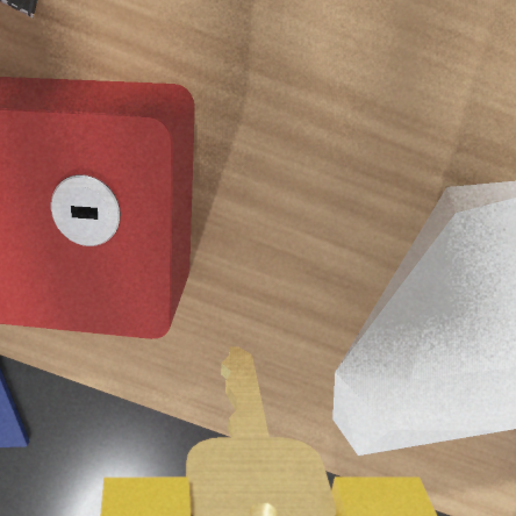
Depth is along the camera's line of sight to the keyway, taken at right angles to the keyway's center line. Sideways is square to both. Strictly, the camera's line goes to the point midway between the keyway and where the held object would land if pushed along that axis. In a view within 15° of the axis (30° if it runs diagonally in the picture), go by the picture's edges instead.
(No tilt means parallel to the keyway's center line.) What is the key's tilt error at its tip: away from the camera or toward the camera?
The tip is off by 4° away from the camera.
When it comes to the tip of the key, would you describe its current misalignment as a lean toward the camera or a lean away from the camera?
Away
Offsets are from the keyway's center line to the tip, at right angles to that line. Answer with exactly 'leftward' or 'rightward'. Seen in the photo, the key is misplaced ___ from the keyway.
rightward
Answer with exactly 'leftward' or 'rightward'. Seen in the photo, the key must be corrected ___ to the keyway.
leftward
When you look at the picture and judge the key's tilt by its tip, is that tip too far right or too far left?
The tip is too far left.
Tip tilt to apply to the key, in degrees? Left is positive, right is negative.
-10°
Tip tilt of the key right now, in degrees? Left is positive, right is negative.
+10°
